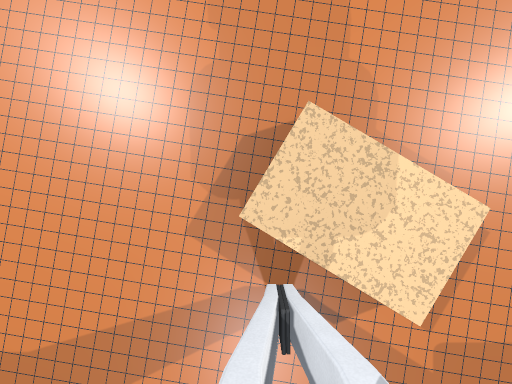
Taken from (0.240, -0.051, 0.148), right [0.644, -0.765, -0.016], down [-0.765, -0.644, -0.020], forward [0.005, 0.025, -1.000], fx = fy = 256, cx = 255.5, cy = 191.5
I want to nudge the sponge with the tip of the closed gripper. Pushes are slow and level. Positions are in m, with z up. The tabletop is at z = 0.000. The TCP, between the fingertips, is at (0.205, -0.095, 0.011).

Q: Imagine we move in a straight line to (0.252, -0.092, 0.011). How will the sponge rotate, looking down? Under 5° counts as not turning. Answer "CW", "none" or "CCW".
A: none

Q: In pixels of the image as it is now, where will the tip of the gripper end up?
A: (332, 229)

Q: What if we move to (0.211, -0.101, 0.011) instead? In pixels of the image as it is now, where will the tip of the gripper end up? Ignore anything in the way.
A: (296, 299)

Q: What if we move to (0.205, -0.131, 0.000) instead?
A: (327, 336)

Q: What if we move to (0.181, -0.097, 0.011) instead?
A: (254, 338)
